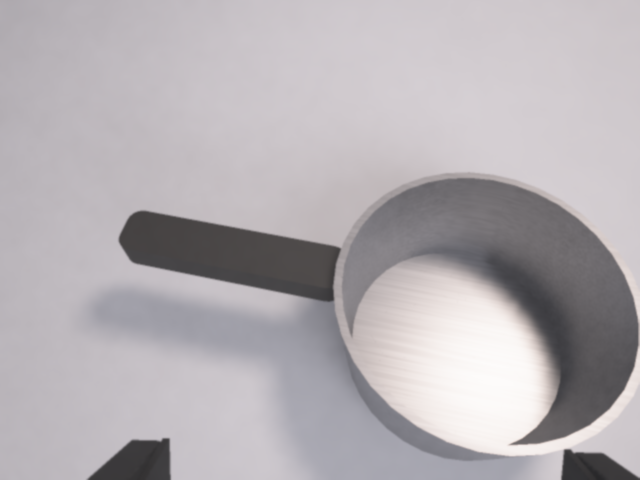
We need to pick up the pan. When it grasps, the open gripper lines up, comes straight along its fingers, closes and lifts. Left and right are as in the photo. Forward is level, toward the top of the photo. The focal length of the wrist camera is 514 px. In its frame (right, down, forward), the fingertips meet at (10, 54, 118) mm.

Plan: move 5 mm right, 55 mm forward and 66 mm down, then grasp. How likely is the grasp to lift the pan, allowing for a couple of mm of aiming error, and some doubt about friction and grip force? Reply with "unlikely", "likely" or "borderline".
unlikely

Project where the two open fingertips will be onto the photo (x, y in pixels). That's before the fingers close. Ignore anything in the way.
(246, 343) and (472, 349)

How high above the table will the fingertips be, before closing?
68 mm

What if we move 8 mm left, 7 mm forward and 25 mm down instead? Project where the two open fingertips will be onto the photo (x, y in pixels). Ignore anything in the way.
(168, 455) and (489, 464)
